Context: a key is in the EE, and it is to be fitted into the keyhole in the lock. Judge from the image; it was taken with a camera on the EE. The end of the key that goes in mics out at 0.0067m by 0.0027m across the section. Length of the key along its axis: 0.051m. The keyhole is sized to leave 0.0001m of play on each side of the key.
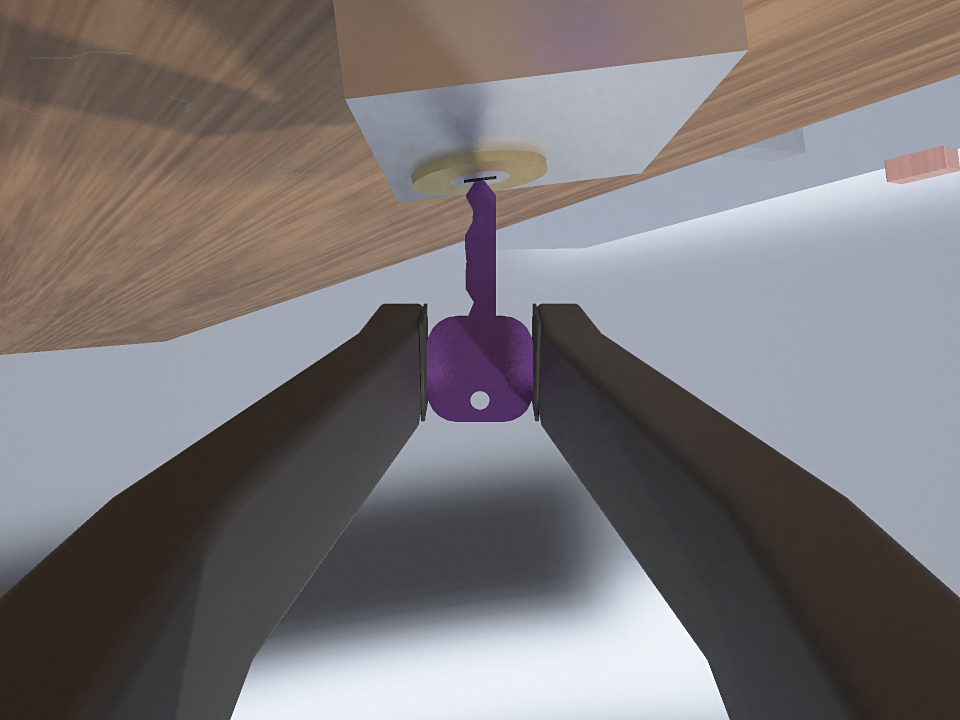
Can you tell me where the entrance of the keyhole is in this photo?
(480, 179)
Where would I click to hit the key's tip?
(480, 182)
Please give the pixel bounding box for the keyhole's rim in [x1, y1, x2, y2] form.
[463, 175, 496, 182]
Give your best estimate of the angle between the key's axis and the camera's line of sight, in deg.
76.5 degrees
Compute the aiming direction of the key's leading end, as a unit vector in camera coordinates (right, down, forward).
[0.00, -1.00, 0.01]
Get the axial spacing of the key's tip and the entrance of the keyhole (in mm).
0.3 mm
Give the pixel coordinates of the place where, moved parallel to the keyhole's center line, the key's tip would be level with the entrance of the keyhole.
(479, 181)
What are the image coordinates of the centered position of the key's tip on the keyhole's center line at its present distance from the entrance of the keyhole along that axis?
(480, 180)
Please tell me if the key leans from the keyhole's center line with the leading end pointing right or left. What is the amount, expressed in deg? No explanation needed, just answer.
right, 6.9 degrees
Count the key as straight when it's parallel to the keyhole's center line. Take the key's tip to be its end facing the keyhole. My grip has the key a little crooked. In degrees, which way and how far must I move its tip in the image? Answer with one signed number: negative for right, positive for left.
6.9°
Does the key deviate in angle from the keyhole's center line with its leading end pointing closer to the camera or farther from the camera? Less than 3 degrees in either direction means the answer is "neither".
neither
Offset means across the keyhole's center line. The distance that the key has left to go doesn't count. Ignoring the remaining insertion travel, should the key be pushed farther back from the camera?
No.
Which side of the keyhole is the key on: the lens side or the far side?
the far side
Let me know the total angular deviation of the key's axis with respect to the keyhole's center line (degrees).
7.0 degrees
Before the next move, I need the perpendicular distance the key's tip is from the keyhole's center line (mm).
1.7 mm
